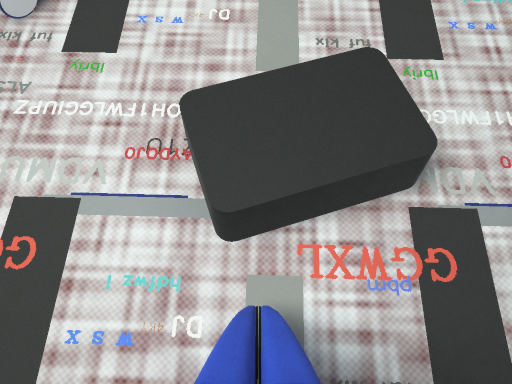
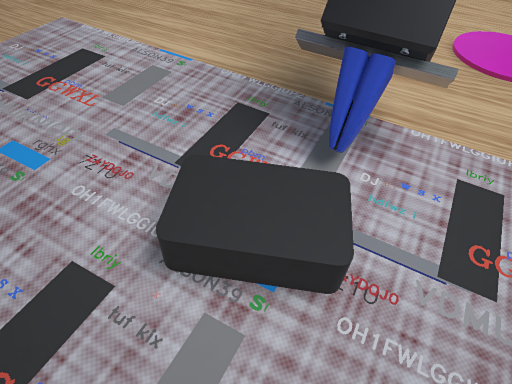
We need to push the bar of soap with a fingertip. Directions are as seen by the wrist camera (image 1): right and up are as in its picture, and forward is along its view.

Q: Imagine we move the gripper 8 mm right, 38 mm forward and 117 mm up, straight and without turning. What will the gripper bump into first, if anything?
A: The bar of soap

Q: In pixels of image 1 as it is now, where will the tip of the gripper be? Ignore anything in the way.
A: [278, 14]

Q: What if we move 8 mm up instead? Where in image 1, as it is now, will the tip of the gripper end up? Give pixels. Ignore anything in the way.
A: [258, 304]
